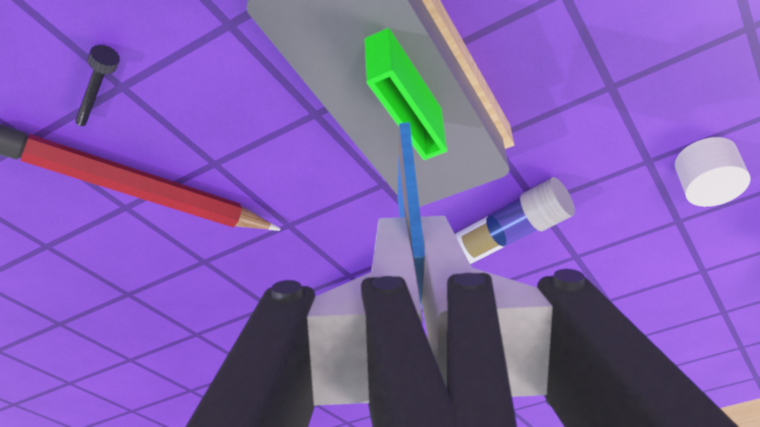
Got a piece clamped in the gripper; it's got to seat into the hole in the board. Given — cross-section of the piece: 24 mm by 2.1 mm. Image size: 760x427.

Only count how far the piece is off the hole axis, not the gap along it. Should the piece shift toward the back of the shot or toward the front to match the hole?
Toward the front

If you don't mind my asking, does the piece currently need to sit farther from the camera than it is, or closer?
closer

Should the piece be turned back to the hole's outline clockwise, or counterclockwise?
counterclockwise

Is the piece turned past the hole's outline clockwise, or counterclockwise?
clockwise

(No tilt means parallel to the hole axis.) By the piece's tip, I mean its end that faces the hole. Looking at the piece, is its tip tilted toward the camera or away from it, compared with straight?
toward

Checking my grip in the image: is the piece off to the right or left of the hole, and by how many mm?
Left, 2.1 mm
